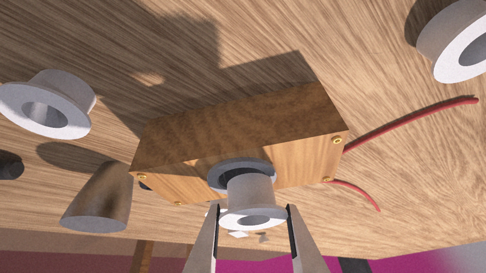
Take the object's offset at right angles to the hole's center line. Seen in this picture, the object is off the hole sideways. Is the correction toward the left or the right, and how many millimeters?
Toward the left, 5 mm
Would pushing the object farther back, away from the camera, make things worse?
Yes
